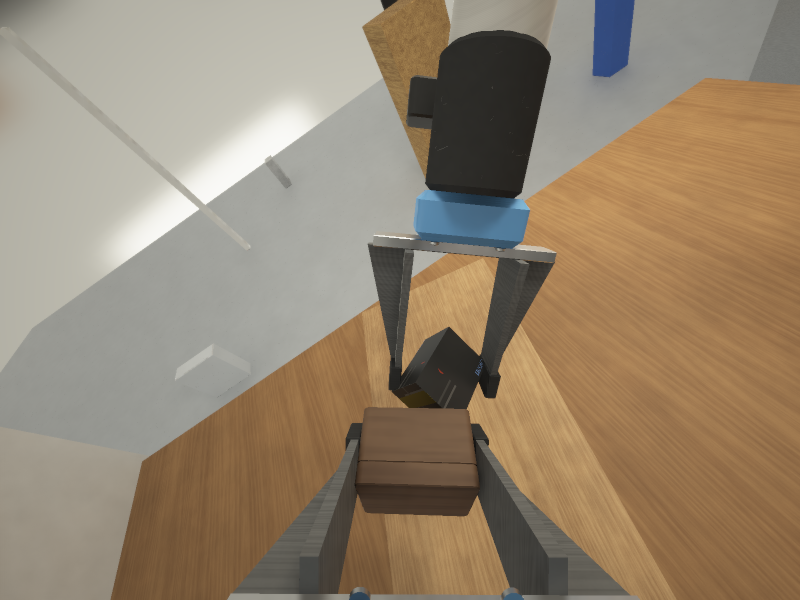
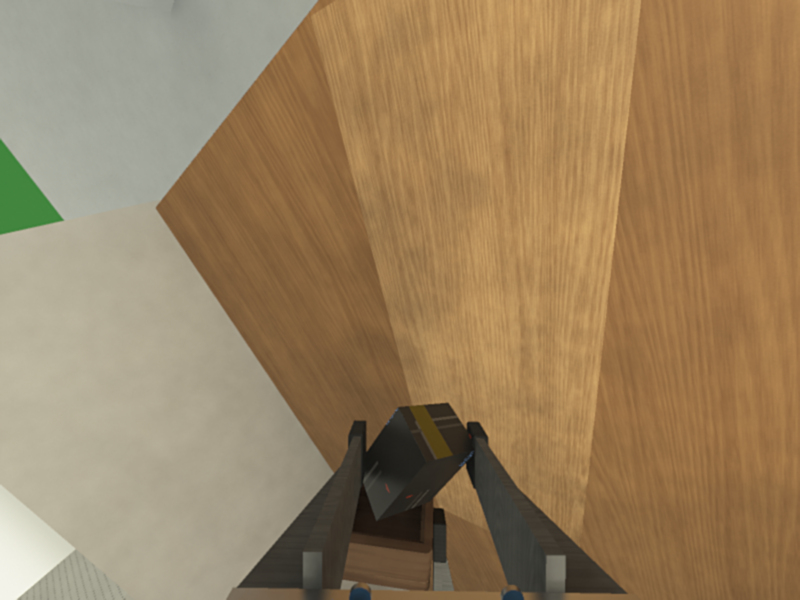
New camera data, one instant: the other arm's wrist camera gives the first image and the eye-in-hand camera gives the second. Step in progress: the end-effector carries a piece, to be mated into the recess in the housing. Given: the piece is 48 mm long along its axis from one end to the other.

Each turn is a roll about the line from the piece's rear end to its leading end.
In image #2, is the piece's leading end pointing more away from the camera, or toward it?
Away
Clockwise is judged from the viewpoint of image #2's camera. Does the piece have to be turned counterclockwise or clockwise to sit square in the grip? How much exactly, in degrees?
29.6° clockwise
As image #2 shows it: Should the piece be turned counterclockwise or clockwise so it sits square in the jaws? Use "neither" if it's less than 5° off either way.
Clockwise
